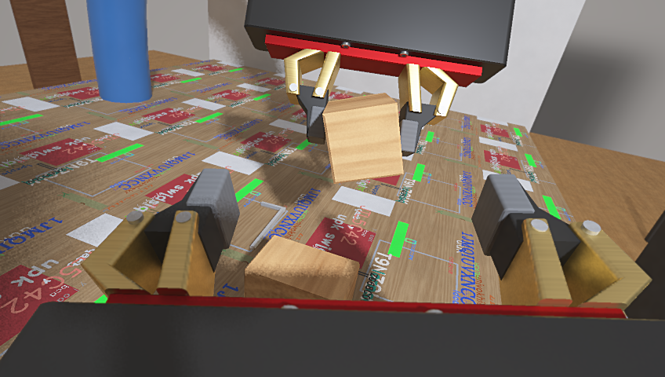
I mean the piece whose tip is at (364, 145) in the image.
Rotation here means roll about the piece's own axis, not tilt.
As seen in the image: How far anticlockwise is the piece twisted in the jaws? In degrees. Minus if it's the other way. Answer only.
17
